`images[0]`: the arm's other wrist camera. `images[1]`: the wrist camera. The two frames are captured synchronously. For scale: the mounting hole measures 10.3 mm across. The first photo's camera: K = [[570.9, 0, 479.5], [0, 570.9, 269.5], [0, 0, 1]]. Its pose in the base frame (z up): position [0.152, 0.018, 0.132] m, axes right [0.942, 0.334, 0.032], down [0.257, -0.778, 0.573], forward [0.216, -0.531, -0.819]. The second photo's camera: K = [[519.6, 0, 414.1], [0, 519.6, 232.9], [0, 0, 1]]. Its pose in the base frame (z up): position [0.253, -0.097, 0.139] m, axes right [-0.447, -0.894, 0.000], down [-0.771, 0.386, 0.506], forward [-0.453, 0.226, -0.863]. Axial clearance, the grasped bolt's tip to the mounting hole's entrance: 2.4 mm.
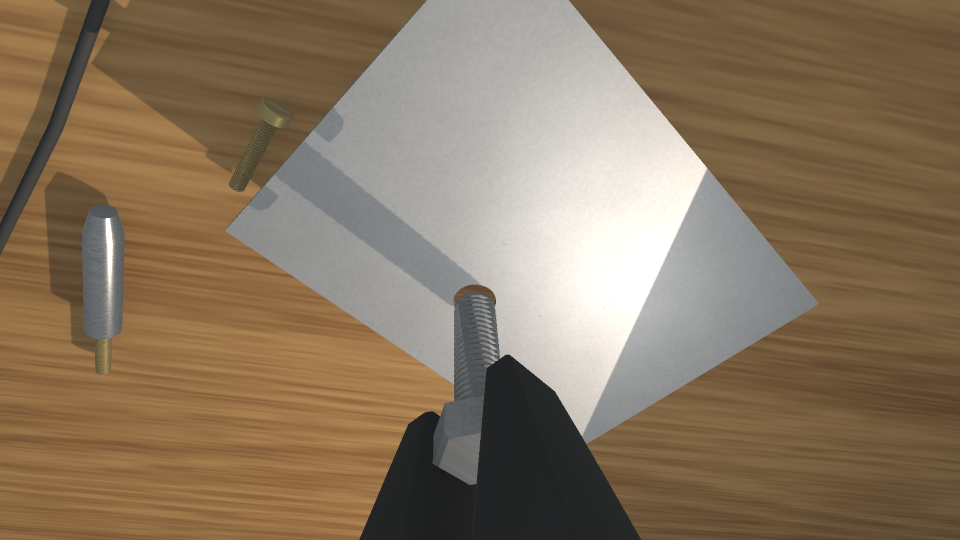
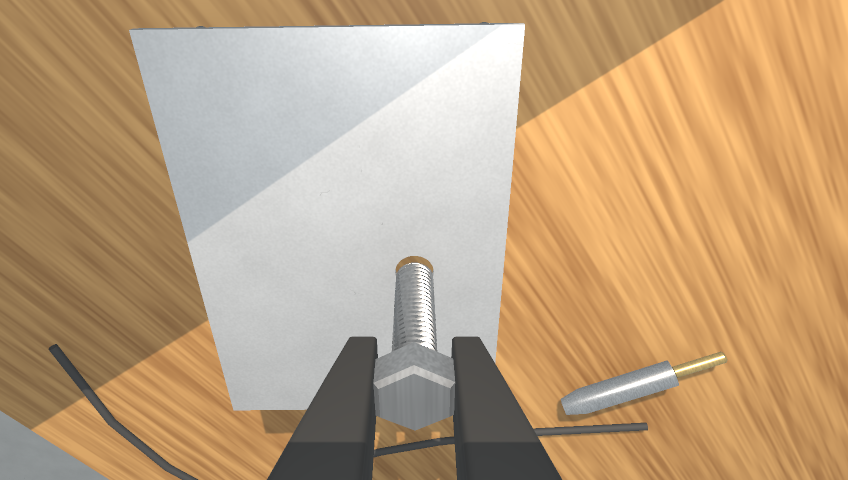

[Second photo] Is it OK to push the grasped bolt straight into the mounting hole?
Yes. It's lined up and straight, so slide it straight in.

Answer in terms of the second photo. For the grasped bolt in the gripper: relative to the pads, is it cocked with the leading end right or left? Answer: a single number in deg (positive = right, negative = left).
0

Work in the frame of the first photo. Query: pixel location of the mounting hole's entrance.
[474, 301]

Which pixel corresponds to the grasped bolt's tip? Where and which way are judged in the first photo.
[474, 307]

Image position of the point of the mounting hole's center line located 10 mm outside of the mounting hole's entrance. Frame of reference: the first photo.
[475, 329]

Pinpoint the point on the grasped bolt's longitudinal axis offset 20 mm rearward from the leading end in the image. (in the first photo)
[477, 368]

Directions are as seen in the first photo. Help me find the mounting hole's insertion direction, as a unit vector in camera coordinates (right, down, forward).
[-0.03, -0.57, 0.82]

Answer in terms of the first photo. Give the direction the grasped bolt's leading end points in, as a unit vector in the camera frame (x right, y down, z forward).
[-0.03, -0.58, 0.82]

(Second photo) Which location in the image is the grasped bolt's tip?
[414, 277]

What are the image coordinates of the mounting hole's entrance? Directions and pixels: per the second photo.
[414, 271]

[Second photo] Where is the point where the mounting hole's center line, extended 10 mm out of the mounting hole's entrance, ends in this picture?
[414, 294]

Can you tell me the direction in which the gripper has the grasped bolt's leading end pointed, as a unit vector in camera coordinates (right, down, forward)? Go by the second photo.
[0.00, -0.50, 0.86]

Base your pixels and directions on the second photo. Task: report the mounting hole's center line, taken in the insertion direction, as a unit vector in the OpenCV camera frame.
[0.00, -0.51, 0.86]

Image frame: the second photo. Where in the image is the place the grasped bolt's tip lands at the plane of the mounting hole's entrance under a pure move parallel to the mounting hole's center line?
[414, 272]

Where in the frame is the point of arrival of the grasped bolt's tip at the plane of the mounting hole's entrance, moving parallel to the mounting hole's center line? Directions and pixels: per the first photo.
[474, 301]

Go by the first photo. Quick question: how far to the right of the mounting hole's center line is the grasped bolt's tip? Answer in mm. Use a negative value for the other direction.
0.0

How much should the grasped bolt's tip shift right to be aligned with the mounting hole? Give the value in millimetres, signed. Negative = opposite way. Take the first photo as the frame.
0.0
